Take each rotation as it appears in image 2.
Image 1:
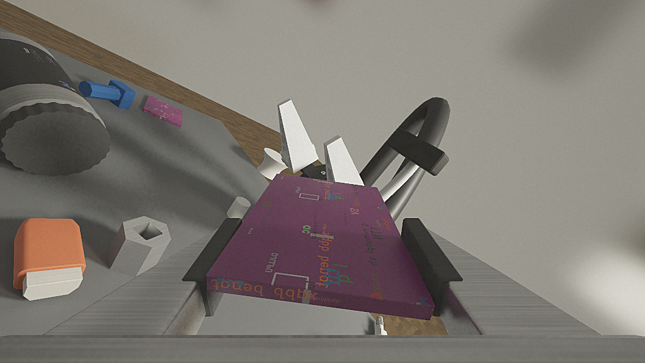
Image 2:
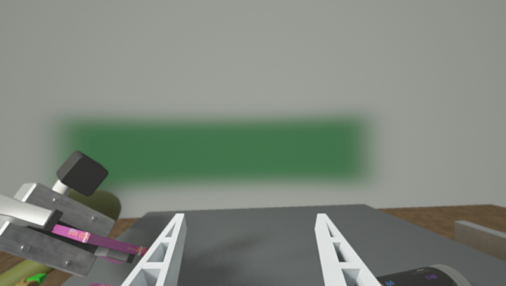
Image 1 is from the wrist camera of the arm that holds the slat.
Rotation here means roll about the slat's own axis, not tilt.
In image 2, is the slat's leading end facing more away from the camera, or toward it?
toward
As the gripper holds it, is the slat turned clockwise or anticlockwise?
anticlockwise
